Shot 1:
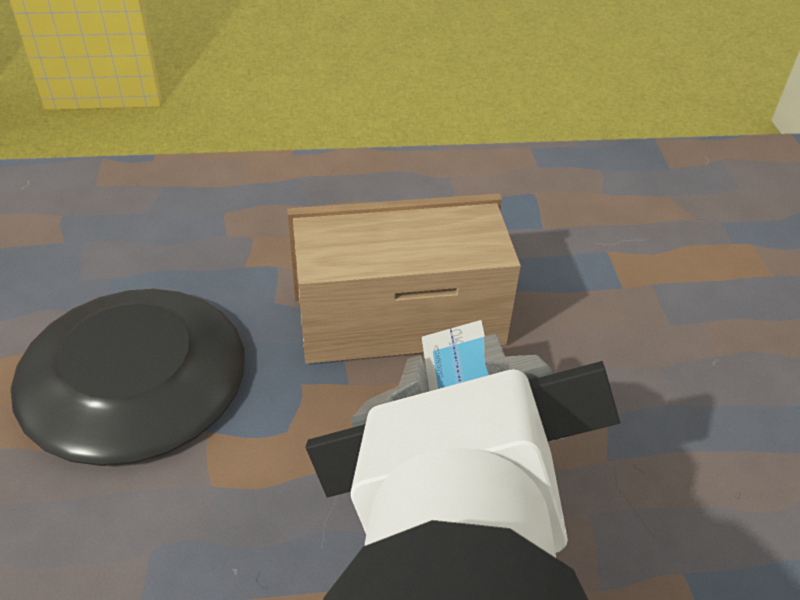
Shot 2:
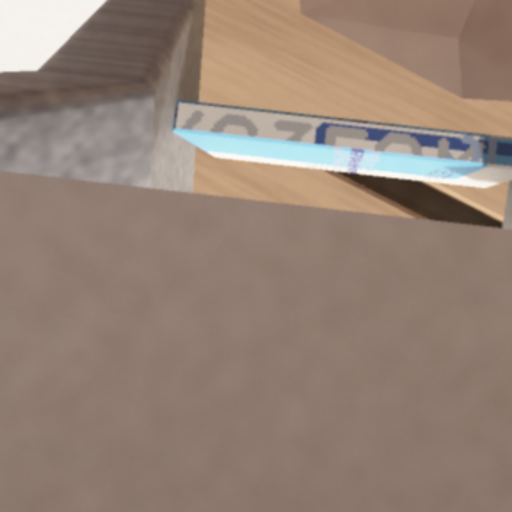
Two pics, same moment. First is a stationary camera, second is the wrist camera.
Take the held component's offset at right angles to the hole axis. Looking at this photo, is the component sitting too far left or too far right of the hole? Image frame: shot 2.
It's sitting too far left.

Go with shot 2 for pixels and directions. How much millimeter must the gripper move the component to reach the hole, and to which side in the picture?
6 mm to the right

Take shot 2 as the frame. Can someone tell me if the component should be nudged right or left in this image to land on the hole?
It should be nudged right.

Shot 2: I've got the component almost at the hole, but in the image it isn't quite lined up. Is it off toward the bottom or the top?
top

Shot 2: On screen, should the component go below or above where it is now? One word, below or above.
below

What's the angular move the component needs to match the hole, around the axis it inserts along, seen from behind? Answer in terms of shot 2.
20 degrees clockwise

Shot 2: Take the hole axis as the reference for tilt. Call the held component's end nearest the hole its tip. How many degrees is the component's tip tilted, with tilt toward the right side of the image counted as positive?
-4°

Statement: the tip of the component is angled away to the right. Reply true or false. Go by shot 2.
false

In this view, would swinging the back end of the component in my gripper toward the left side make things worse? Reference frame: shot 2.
No
